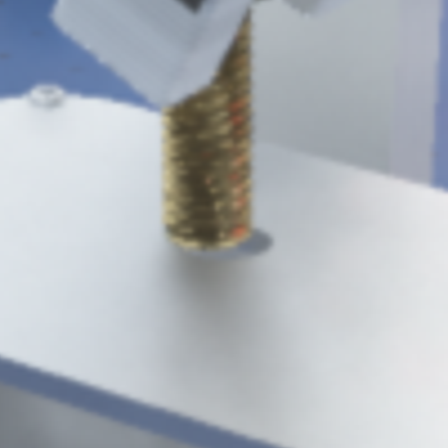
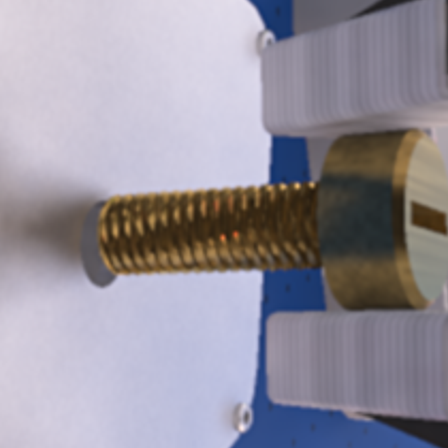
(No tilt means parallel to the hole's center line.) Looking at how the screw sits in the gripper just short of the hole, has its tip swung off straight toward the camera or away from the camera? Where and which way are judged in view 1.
Its tip has swung 3° away from the camera.
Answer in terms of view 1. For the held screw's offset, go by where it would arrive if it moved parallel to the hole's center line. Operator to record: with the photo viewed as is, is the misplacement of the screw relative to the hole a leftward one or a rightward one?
Leftward
